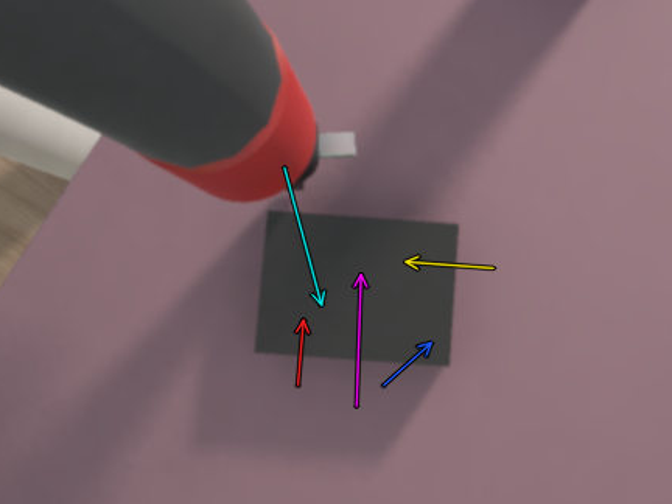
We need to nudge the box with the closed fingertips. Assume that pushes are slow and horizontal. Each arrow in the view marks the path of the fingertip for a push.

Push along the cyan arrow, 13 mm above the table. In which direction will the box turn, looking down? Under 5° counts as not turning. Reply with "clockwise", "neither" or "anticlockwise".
anticlockwise
